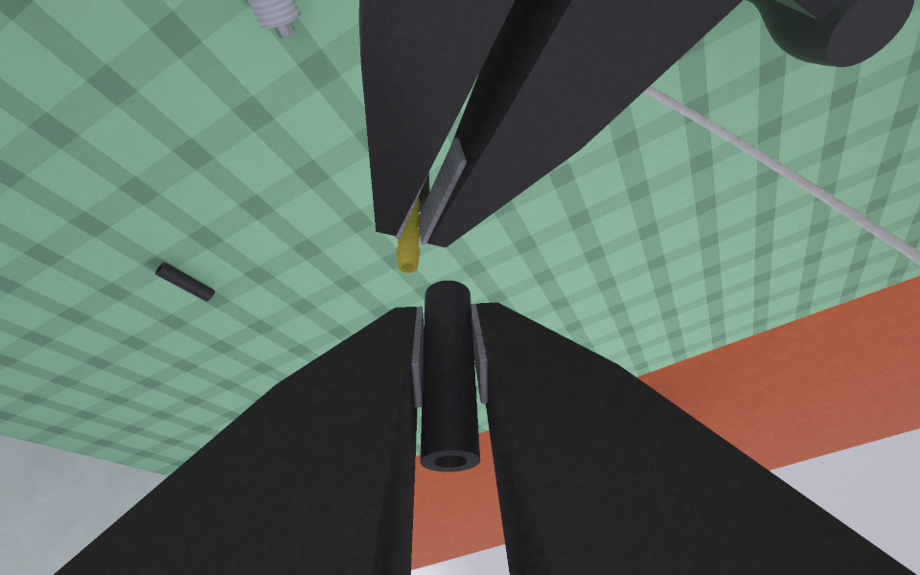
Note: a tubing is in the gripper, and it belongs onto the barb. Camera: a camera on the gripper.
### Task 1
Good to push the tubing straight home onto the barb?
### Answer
Not yet. Swing the tubing's back end 8.3 degrees away from the camera, pivoting on its leading end. Shift the tubing 10 mm left and 5 mm toward the camera. Then push it straight on.
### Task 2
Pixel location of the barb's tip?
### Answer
(408, 267)
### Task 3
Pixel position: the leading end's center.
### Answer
(447, 294)
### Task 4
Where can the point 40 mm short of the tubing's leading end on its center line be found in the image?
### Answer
(450, 441)
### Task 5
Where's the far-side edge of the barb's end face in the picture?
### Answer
(408, 273)
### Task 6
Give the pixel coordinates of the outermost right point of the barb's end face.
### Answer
(417, 267)
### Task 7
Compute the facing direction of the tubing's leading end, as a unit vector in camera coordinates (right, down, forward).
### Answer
[-0.04, -0.76, 0.65]
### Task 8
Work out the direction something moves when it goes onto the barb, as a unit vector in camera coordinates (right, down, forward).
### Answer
[-0.07, -0.85, 0.53]
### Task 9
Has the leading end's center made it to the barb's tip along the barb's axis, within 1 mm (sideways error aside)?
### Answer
No
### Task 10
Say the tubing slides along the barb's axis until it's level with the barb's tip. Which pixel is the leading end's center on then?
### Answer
(446, 277)
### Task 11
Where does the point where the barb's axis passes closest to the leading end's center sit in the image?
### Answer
(408, 284)
